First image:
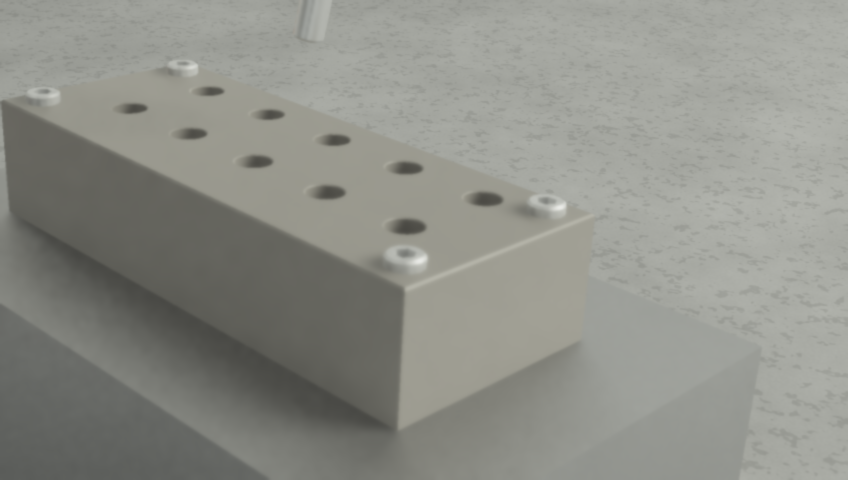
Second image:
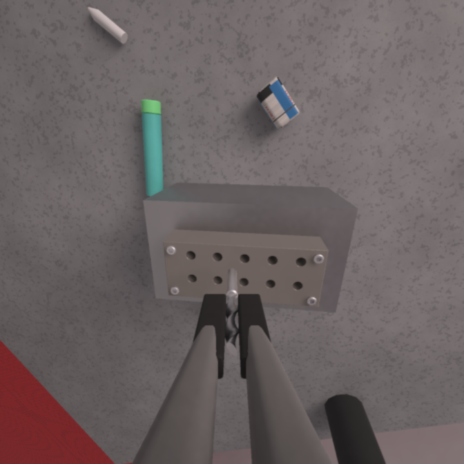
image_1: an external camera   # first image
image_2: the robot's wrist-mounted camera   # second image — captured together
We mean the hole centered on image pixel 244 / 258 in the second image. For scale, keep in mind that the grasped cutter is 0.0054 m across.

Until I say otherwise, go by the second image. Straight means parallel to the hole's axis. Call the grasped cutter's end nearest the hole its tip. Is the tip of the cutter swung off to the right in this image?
No.
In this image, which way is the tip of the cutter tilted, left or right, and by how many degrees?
Left, 5 degrees
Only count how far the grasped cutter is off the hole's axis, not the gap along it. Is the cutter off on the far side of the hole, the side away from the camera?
Yes
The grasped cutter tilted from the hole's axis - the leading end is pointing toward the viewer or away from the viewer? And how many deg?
Away, 10°
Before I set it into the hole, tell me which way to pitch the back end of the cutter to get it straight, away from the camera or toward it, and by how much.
Away from the camera by 10°
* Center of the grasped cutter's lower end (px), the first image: (307, 39)
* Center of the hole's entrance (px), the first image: (332, 139)
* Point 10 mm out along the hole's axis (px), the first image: (333, 84)
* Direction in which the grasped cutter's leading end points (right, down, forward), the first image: [-0.23, 0.91, 0.35]
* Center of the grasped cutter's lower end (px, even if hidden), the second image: (231, 272)
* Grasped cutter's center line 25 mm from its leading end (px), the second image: (231, 292)
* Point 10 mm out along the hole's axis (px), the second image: (243, 266)
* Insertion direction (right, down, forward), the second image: [0.11, -0.36, 0.93]
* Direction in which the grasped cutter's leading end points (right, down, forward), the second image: [0.00, -0.22, 0.98]
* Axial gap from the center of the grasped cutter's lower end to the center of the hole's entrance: 16.7 mm
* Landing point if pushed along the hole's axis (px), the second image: (234, 258)
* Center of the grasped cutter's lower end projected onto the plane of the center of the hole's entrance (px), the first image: (305, 130)
